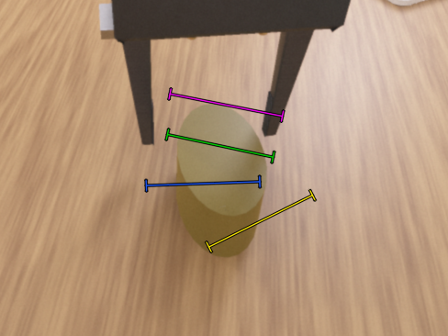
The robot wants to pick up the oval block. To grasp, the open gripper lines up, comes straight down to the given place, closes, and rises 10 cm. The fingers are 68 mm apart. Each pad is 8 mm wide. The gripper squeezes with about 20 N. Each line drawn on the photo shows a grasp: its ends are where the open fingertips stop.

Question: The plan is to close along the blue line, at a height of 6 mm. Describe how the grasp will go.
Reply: It's held firmly, and lifts cleanly.
